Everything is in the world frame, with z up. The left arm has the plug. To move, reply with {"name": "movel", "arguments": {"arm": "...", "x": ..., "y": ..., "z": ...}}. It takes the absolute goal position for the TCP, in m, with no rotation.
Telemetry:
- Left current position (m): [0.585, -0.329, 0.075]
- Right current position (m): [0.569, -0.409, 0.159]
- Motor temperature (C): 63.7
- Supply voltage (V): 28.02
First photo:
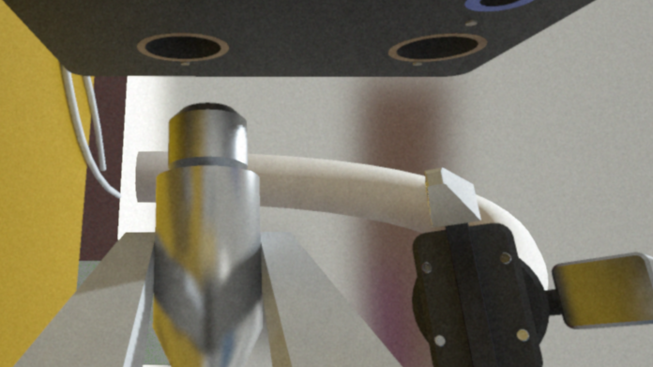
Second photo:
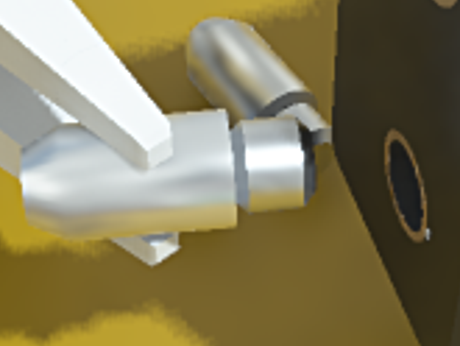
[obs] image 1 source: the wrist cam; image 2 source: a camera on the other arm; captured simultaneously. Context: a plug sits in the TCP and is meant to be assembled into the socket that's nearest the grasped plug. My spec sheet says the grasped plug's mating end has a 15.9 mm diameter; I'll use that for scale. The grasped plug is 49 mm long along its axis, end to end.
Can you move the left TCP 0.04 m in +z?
{"name": "movel", "arguments": {"arm": "left", "x": 0.585, "y": -0.329, "z": 0.115}}
